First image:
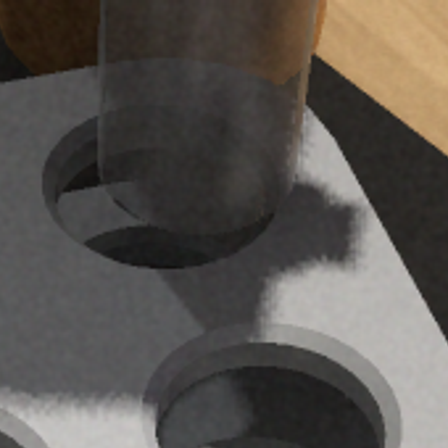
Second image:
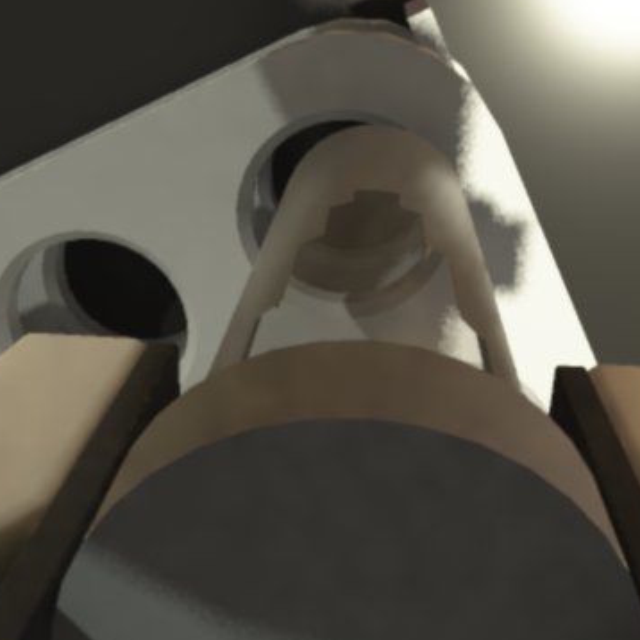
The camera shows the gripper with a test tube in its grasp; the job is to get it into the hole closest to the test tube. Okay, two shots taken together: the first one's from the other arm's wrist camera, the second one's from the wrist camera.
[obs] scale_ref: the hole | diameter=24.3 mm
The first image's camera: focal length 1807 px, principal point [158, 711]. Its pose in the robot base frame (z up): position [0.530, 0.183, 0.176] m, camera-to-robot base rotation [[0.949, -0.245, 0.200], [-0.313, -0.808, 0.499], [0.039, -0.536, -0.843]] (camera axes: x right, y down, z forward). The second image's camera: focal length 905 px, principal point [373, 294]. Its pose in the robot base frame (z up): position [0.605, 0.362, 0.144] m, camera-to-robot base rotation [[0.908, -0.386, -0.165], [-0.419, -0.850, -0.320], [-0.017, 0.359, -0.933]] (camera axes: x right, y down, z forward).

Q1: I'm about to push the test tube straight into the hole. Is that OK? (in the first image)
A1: Not yet. Shift the test tube 3.9 mm to the left and 0.7 mm toward the viewer. Then slide it straight in.

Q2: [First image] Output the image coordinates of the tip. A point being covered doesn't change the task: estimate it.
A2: [196, 172]

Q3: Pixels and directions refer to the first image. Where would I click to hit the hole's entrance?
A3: [161, 184]

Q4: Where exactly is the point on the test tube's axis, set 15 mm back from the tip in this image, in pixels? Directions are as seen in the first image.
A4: [204, 61]

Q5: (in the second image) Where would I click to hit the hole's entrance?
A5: [344, 218]

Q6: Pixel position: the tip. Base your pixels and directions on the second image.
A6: [374, 213]

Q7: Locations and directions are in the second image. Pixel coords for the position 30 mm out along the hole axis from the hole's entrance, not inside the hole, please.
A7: [329, 307]

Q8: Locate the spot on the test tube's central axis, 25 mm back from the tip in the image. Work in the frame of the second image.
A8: [370, 284]

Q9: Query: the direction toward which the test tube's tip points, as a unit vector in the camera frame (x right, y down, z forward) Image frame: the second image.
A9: [0.02, -0.36, 0.93]

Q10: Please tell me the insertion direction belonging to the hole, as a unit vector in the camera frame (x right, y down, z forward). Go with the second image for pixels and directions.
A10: [0.02, -0.36, 0.93]

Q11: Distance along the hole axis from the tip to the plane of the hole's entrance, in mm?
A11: 1.4 mm

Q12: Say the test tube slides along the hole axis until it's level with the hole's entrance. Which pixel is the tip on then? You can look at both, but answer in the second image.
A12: [375, 210]

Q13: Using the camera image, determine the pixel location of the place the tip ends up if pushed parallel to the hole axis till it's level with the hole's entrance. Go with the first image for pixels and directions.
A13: [195, 181]

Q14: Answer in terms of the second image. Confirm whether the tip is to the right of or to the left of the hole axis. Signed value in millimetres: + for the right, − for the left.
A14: +3.7
